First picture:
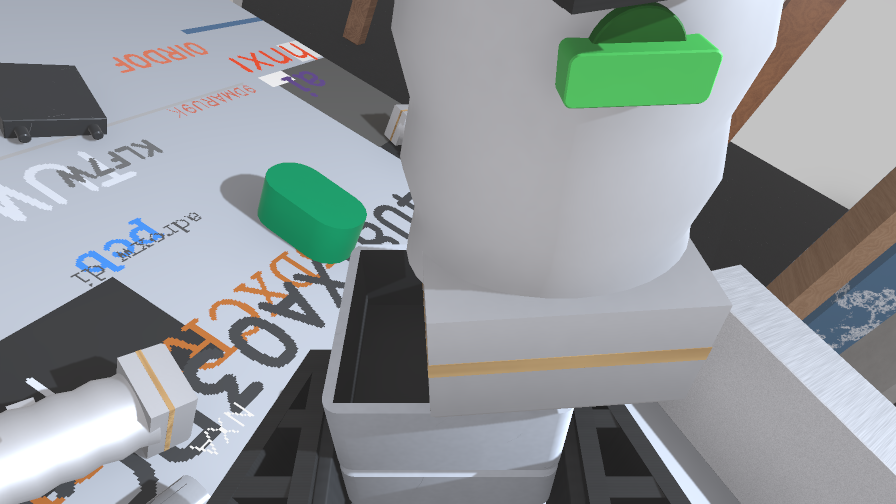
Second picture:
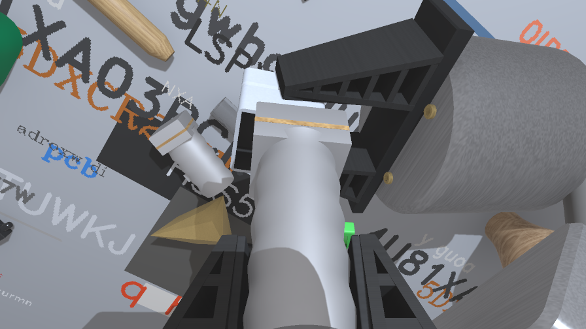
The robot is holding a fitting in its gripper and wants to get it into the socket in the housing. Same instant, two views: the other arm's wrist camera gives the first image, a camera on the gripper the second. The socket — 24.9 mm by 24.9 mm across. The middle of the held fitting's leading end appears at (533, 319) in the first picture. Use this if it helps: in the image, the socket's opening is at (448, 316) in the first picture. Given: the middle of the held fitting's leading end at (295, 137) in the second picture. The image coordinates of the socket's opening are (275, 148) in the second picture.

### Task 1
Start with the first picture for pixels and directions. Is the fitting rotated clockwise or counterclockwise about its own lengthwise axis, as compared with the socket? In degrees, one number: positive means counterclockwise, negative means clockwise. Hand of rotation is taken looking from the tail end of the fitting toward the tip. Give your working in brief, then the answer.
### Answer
Across its tip, its midline runs from (430, 325) to (633, 313)
Matched to the socket, that would run from (430, 319) to (636, 319)
So it's rolled about 5° counterclockwise
Answer: 5
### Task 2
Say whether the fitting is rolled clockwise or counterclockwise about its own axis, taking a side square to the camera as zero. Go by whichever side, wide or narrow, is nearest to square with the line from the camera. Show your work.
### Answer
Across its tip, its midline runs from (430, 325) to (633, 313)
Square to the camera, that would run from (433, 302) to (639, 337)
So it's rolled about 18° counterclockwise
Answer: counterclockwise
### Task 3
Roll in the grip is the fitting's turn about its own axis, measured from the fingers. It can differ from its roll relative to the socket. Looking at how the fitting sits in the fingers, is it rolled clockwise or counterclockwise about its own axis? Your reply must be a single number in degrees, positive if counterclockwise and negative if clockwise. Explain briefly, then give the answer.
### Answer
Across its tip, its midline runs from (430, 325) to (633, 313)
Square in the fingers, that would run from (432, 337) to (627, 302)
So it's rolled about 9° clockwise
Answer: -9
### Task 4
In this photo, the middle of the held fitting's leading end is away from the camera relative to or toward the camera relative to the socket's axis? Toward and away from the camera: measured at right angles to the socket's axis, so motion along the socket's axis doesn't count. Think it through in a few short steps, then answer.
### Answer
The first picture: tip at (533, 319), socket at (448, 316)
The second picture: tip at (295, 137), socket at (275, 148)
Let g be the gap along the axis, d the offset away from the first picture's camera, and s the offset to the right in the first picture
s ≈ 9.9 mm
In the first picture it looks -0.4 mm out along the axis: 0.67 g + 0.74 d - 0.08 s = -0.4
In the second picture it looks 5.7 mm across the axis (right is positive): -0.96 d + 0.27 s = 5.7
Solving: g = 4.1 mm, d = -3.2 mm
Answer: toward
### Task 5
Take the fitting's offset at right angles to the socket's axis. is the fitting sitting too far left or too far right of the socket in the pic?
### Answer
too far right
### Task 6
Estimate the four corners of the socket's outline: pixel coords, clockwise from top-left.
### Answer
(360, 250), (537, 250), (565, 403), (332, 403)
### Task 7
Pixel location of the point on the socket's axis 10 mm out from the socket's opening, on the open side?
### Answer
(448, 256)
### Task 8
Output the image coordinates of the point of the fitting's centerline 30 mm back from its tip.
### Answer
(574, 55)
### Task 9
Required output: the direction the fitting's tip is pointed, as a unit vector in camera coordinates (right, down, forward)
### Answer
[0.00, 0.74, 0.67]
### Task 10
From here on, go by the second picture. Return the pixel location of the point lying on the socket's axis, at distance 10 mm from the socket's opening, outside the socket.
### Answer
(275, 170)
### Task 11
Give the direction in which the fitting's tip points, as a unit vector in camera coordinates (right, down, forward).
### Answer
[-0.01, -0.73, 0.68]
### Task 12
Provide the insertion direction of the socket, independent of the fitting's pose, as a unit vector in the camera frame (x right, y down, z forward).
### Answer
[-0.01, -0.73, 0.68]
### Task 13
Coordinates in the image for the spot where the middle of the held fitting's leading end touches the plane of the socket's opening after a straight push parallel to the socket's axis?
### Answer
(295, 128)
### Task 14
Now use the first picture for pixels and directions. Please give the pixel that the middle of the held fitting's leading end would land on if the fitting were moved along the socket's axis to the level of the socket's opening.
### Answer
(529, 343)
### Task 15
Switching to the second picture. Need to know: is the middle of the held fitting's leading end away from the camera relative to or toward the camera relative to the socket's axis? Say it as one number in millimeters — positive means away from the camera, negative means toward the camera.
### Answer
-8.5
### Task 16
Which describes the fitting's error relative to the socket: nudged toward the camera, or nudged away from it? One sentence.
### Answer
It's nudged toward the camera.
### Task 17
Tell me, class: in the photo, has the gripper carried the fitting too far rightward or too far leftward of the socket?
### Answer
It has carried it too far rightward.
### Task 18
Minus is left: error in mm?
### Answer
6.0 mm
